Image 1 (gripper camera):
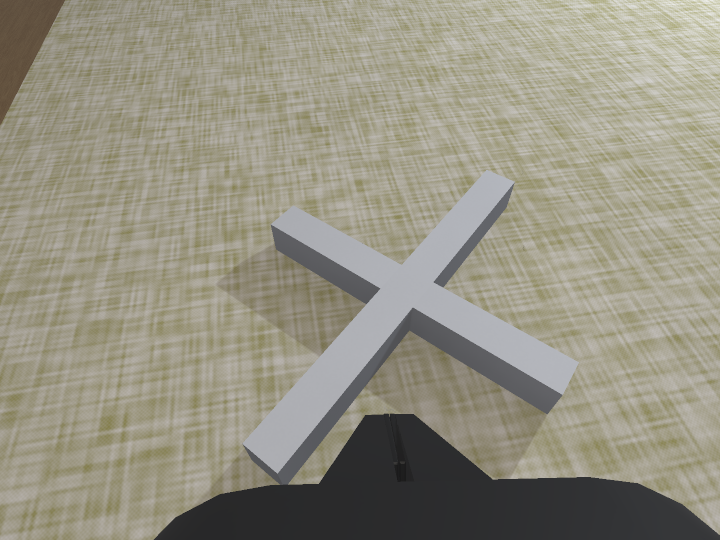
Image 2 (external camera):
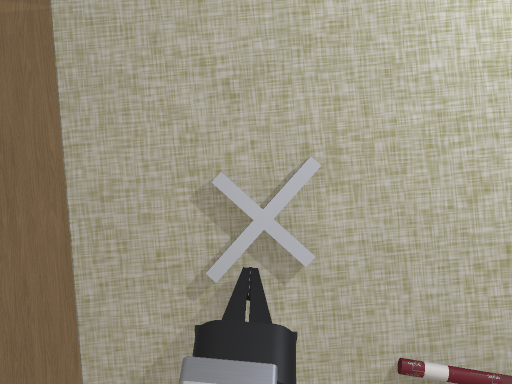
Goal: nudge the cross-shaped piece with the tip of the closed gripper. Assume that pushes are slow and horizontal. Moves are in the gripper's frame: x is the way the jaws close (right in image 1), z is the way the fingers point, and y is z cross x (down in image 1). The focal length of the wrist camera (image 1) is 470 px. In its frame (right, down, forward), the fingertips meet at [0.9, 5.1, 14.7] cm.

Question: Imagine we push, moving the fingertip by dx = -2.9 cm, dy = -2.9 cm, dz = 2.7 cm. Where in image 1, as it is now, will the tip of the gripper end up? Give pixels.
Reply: [304, 327]

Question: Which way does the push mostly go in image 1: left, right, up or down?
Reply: up

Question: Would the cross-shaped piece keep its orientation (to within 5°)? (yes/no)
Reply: no

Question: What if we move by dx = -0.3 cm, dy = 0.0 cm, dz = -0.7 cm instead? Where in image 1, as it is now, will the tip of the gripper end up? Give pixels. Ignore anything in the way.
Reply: [382, 443]
